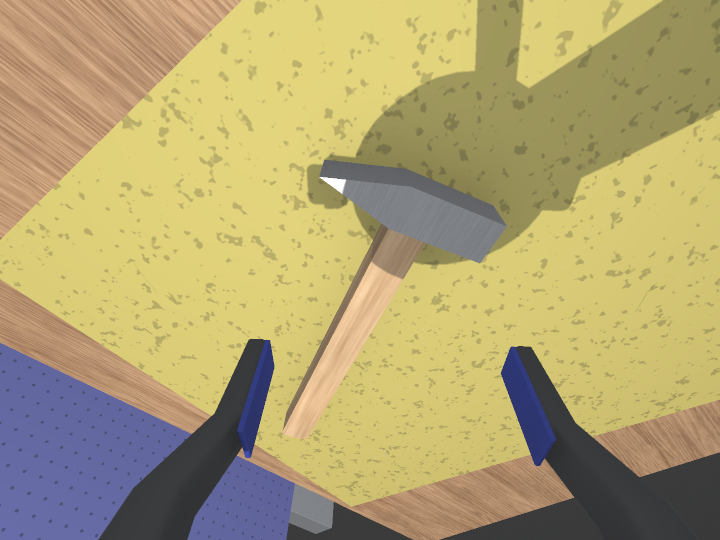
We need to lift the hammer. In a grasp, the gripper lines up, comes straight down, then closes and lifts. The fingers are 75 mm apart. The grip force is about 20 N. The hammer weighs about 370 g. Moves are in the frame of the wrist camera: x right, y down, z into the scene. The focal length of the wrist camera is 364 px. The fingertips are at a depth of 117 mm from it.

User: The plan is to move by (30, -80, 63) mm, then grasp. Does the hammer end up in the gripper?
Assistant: No.
